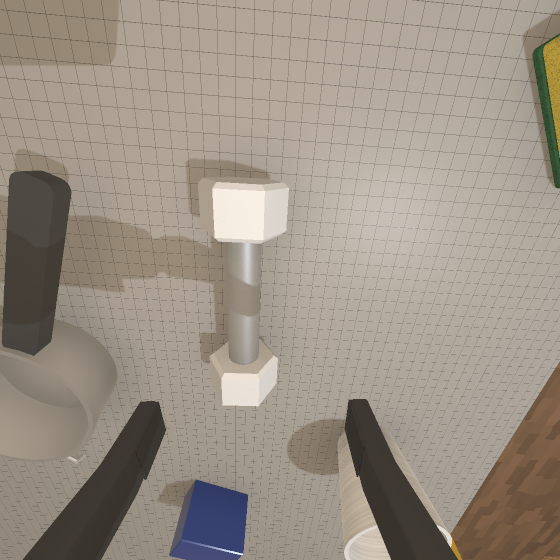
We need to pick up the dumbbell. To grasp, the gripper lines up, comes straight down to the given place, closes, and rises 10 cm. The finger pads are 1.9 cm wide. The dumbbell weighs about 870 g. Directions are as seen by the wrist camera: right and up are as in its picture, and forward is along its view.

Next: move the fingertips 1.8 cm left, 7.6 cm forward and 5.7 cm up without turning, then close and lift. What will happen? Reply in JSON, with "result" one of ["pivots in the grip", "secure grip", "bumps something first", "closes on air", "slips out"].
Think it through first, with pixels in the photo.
Open fingertips: (182, 285) and (295, 285)
Their height above the table: 2.0 cm
Way in: clear.
The fingers overlap it by 1.6 cm from their tips.
Width at the pads: 2.3 cm
Once gripped, the pads press on it head-on.
Weight: about 870 g
Center of mass: (243, 300), 0.9 cm horizontally from the middle of where it's gripped
The pads can hold that.
Answer: {"result": "secure grip"}
